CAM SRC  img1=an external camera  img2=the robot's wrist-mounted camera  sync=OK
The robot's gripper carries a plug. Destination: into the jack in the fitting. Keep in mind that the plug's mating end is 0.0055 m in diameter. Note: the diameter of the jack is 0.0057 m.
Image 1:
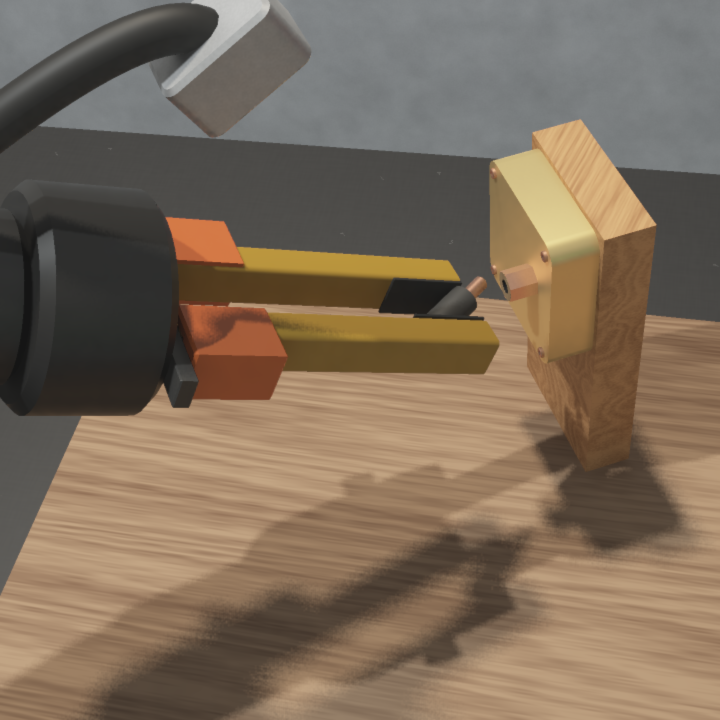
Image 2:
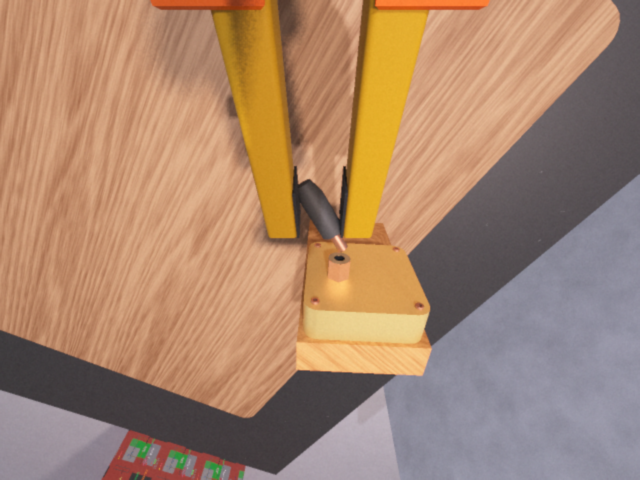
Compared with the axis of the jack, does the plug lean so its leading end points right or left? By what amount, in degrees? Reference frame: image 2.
Right, 32°
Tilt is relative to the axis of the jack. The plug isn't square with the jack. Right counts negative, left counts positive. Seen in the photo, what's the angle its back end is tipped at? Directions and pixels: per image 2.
32°
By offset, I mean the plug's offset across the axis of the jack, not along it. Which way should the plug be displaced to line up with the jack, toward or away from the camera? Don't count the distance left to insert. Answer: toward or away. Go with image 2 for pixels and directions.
away
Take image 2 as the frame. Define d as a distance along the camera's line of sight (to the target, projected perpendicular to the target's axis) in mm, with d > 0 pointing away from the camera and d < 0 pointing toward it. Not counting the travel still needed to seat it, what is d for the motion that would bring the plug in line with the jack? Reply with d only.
5.0
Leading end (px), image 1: (482,281)
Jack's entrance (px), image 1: (505,286)
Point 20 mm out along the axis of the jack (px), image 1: (455,301)
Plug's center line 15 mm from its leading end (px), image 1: (458,304)
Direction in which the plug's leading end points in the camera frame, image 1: [0.64, -0.61, 0.48]
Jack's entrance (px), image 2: (339,258)
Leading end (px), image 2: (343,249)
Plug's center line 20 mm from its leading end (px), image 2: (323,216)
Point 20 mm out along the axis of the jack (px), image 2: (342,223)
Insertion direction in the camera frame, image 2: [-0.05, 0.87, 0.49]
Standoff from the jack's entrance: 0.0087 m
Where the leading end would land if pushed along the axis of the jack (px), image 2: (342,263)
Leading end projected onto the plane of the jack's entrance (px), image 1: (504,275)
